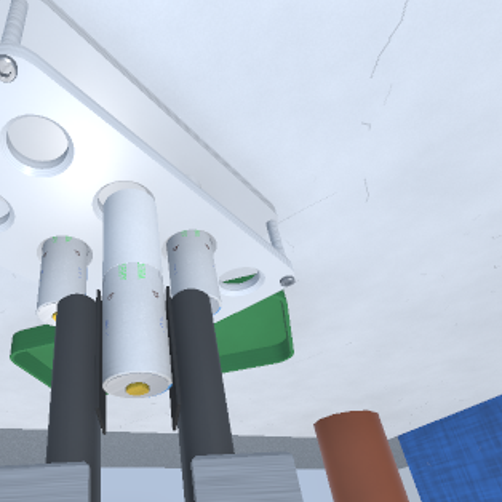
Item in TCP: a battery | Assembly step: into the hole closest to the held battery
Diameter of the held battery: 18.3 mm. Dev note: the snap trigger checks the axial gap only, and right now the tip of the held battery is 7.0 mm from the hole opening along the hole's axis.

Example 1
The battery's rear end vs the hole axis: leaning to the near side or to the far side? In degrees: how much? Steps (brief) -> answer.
If it were straight, the battery would be seen about 44° from end-on
It's seen about 44° from end-on
Its rear end leans 44 - 44 = 0°
Answer: 0°

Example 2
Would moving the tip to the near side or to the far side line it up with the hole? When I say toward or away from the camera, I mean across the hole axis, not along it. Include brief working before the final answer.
Tip at (129, 208), hole at (123, 205)
Gap along the axis ≈ 7.0 mm
Pushed straight in, it lands at (129, 194)
Its miss has a component of 11.2 px to the near side
Scale that way ≈ 2.11 px/mm
Offset = 11.2 / 2.11 = 5.3 mm
Answer: far side

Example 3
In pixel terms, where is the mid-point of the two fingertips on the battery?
(134, 308)

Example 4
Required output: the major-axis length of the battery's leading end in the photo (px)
53 px

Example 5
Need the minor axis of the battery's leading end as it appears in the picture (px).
39 px

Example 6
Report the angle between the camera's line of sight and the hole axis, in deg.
44°

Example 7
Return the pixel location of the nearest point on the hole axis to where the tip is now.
(124, 219)
